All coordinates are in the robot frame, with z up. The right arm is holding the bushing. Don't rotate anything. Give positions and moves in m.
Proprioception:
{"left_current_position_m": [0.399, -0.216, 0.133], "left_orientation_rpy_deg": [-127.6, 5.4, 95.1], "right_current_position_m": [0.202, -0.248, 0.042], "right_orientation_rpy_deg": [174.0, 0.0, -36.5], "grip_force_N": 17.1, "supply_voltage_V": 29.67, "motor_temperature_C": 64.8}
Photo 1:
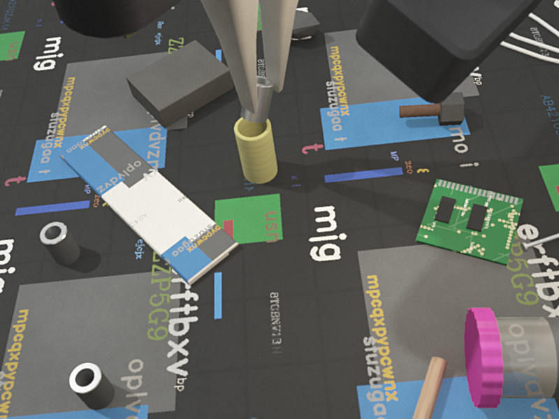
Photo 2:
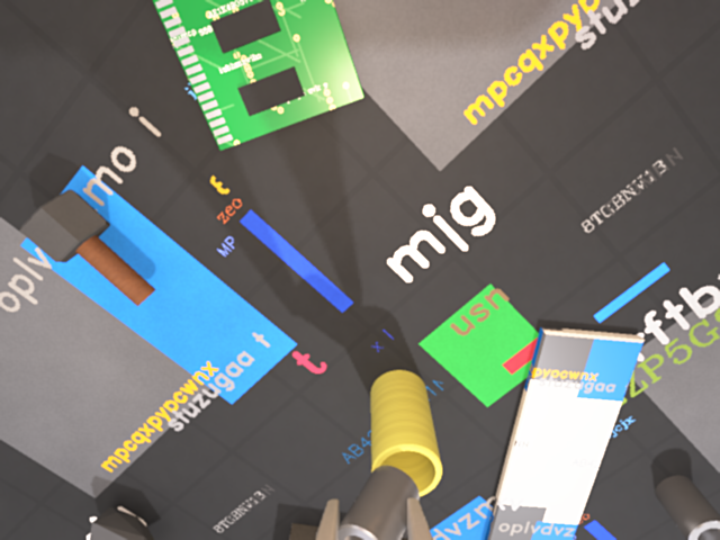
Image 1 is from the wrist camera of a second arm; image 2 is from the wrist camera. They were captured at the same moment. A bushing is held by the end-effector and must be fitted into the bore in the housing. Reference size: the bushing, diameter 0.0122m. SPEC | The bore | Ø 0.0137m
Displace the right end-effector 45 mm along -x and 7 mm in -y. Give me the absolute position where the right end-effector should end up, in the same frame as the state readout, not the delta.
[0.157, -0.255, 0.042]
